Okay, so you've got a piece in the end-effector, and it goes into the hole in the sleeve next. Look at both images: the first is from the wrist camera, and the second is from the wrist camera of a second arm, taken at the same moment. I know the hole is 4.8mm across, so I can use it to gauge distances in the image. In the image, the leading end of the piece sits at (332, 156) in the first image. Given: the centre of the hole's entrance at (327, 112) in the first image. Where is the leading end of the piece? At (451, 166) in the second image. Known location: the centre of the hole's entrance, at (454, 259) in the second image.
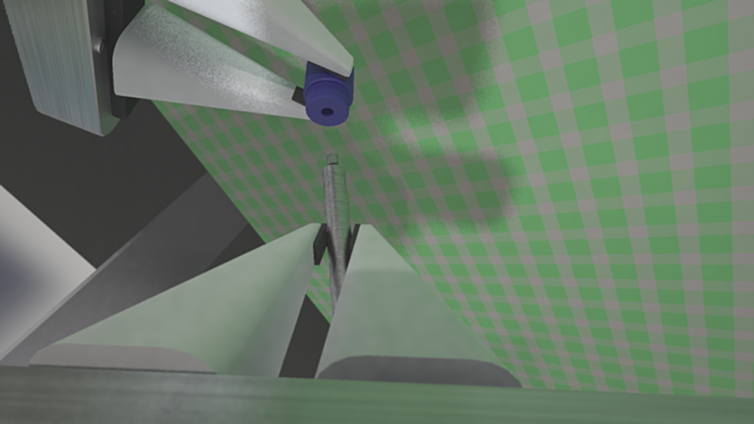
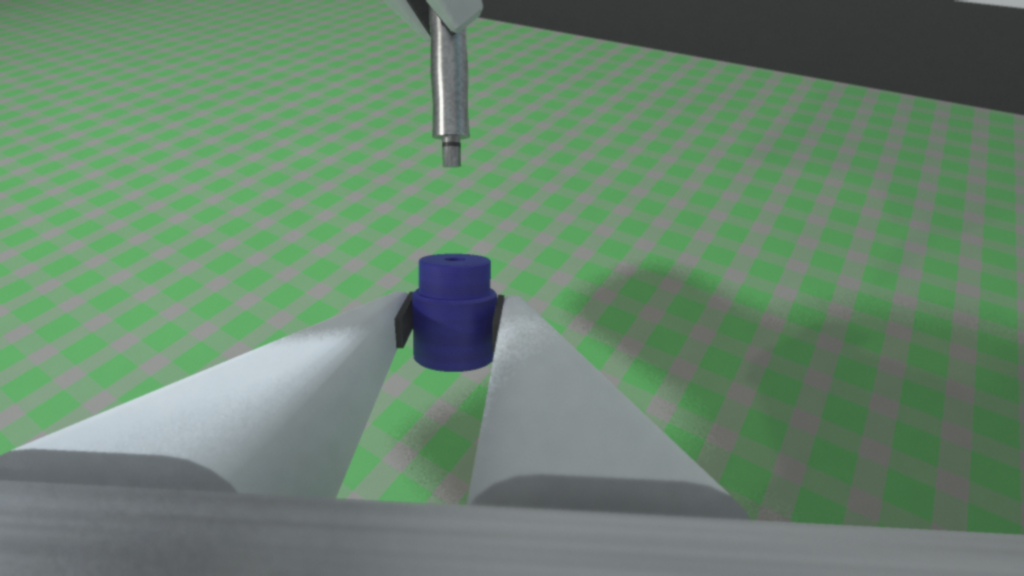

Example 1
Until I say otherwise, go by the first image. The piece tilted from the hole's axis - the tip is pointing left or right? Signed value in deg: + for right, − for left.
-6.7

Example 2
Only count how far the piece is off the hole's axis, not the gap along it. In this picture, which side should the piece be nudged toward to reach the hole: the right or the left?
It should be nudged toward the left.

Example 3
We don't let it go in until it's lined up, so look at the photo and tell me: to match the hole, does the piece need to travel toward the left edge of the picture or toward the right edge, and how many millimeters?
Toward the left edge, 2.9 mm
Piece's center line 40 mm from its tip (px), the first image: (341, 259)
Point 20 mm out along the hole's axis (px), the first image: (324, 154)
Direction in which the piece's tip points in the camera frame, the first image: [-0.12, -0.87, 0.47]
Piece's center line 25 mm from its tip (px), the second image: (448, 51)
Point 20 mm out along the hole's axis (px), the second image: (455, 169)
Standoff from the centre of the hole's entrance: 20.6 mm
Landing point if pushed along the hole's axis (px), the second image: (451, 257)
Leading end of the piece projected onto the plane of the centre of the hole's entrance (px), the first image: (335, 113)
